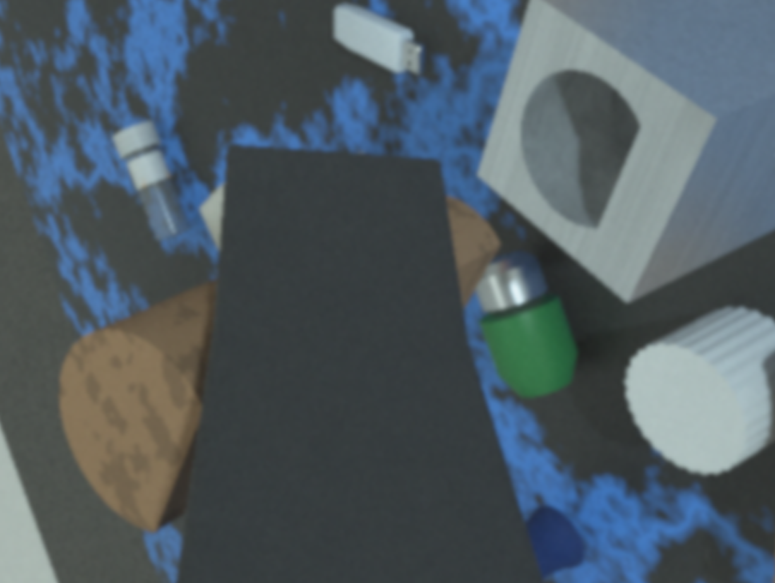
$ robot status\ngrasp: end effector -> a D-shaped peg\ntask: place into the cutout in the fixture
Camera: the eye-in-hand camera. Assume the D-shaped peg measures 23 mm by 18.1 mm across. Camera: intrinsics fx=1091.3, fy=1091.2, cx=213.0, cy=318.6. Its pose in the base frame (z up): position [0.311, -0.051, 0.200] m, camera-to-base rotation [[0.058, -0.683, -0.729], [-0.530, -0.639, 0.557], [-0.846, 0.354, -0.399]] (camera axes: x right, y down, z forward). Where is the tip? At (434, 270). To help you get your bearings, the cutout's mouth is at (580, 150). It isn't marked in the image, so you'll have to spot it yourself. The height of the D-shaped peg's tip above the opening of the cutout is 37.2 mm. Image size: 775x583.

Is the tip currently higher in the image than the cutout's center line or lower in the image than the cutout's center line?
Lower
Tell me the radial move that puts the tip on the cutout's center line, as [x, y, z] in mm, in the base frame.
[1.9, 8.6, 0.0]
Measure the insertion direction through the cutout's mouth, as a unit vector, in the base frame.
[0.00, 0.00, -1.00]
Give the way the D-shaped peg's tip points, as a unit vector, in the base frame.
[-0.26, 0.24, -0.94]
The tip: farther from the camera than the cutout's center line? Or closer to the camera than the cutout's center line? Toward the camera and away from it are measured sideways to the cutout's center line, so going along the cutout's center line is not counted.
Closer
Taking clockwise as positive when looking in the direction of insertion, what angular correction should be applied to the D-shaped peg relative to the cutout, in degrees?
-2°
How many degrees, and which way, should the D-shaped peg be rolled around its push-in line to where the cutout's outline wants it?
2° counterclockwise.
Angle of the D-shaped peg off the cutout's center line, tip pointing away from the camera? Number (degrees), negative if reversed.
20
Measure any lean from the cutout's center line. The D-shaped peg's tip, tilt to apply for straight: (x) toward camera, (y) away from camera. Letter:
x
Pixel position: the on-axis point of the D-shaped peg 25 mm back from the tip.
(334, 325)
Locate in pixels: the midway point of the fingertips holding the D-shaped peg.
(307, 306)
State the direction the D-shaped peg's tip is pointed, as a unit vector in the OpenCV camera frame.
[0.65, -0.31, 0.69]
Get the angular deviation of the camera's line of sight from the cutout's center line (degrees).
46
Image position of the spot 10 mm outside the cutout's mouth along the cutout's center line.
(535, 169)
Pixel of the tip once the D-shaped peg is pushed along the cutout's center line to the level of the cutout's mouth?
(616, 190)
